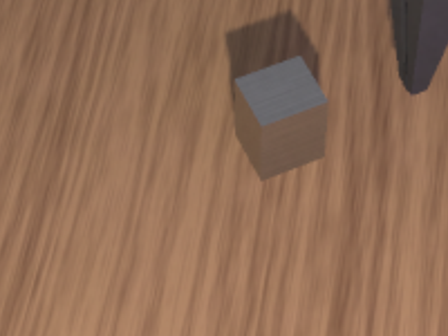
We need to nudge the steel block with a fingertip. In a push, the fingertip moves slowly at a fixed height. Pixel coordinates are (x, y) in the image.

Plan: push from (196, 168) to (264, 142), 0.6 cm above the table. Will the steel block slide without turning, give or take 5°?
Yes.
